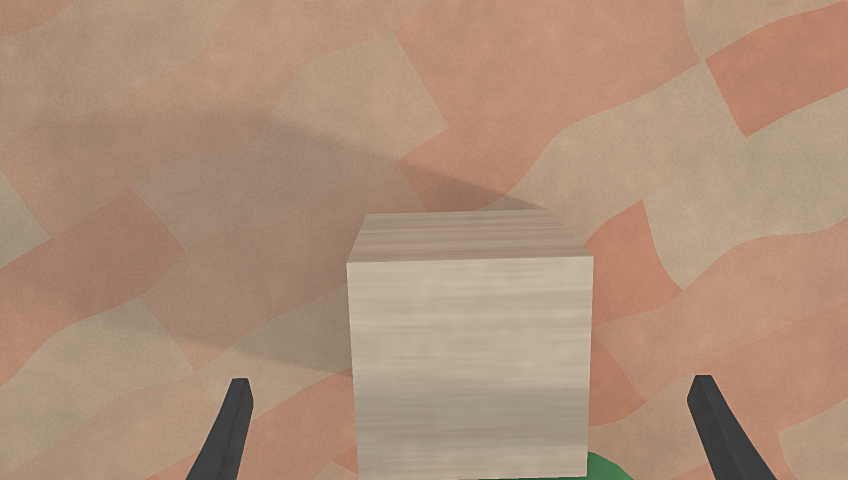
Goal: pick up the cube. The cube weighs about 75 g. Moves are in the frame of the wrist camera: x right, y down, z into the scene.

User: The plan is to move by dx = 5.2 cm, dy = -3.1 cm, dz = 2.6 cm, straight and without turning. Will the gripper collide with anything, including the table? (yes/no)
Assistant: yes

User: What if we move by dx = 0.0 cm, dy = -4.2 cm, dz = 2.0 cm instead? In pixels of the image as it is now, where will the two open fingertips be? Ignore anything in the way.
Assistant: (271, 205) and (660, 202)

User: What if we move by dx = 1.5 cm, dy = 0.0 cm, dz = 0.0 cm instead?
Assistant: (316, 390) and (756, 387)
